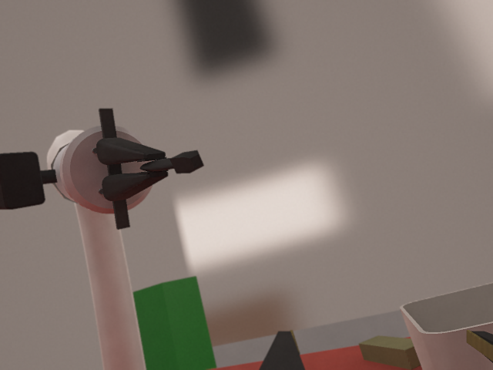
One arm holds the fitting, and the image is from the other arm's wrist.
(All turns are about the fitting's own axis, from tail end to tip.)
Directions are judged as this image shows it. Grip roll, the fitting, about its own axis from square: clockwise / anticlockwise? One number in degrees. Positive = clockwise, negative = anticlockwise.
-18
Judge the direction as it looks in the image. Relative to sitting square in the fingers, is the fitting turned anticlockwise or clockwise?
Anticlockwise
